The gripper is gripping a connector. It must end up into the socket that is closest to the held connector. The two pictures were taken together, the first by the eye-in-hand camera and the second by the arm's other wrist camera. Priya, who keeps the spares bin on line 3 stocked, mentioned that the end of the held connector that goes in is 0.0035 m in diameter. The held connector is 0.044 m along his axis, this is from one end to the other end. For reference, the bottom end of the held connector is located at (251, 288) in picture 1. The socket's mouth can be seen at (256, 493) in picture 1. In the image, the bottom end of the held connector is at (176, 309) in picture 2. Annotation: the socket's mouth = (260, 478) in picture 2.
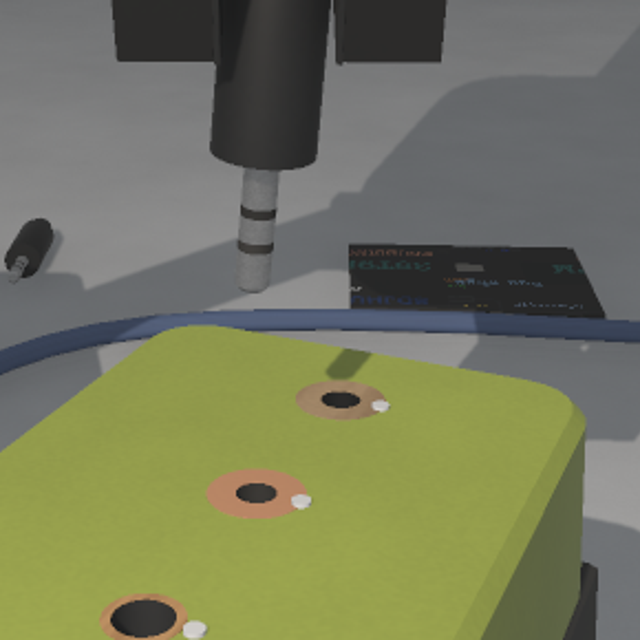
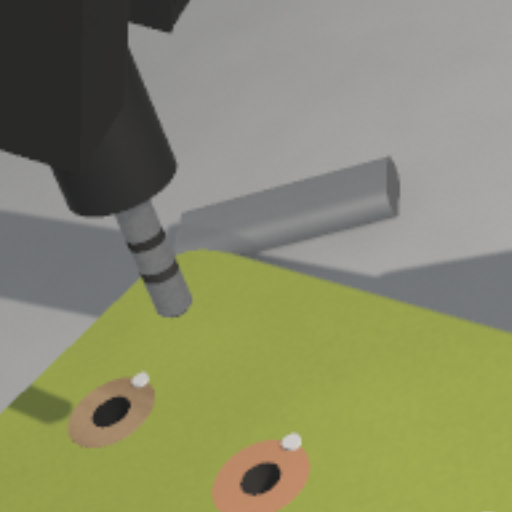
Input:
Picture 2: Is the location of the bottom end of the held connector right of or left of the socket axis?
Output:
Right
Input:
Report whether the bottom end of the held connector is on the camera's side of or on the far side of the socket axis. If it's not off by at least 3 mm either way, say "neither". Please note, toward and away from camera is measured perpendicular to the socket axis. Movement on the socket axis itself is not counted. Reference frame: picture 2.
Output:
neither
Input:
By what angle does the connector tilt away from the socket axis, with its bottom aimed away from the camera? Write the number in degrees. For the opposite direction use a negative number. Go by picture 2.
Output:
-2
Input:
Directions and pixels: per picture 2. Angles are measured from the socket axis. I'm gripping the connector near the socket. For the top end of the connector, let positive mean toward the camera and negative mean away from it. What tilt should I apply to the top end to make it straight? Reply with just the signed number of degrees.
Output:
2
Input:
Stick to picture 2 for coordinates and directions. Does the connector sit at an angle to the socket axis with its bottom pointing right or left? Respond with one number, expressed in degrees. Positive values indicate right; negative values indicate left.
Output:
-5
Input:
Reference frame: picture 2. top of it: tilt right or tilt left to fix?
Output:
left
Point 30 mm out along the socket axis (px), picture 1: (256, 208)
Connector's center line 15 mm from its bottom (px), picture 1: (264, 142)
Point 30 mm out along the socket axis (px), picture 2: (129, 244)
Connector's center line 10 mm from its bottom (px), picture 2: (137, 220)
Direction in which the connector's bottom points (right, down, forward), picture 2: [0.38, 0.86, 0.33]
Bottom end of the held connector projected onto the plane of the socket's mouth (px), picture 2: (272, 482)
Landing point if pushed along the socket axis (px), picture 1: (251, 500)
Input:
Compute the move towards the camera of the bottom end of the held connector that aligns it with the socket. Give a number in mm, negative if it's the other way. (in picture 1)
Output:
-1
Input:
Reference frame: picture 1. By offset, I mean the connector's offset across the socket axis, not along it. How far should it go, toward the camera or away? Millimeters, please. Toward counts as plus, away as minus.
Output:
-1 mm
